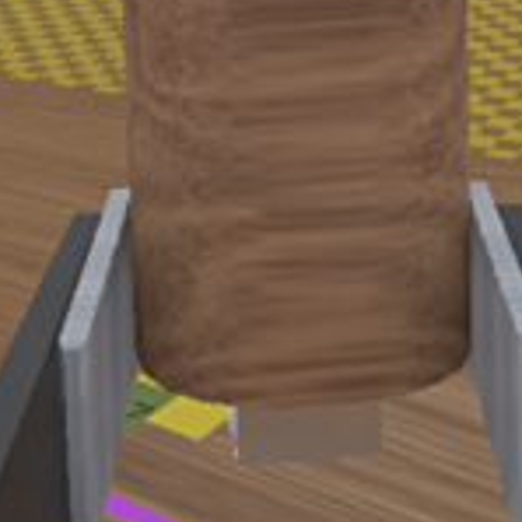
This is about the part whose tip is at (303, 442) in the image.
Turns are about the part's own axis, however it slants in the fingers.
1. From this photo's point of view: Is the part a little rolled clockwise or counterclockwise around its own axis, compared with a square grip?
Counterclockwise
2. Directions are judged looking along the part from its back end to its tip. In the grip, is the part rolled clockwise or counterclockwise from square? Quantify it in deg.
8 deg counterclockwise
